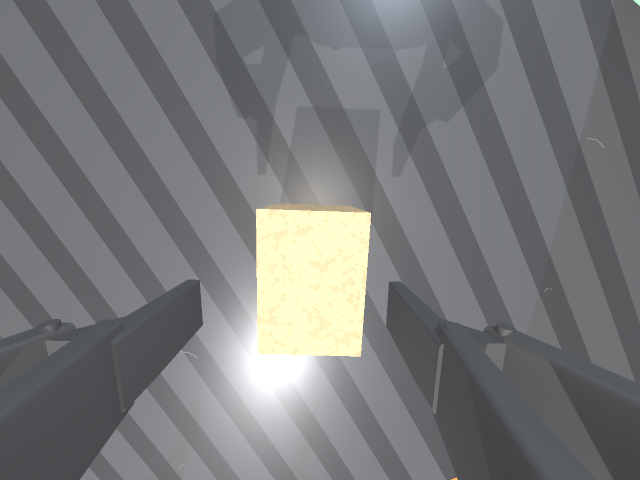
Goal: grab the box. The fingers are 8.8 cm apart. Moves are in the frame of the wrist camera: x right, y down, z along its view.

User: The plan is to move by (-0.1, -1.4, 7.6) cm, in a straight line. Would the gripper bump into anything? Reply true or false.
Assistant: false
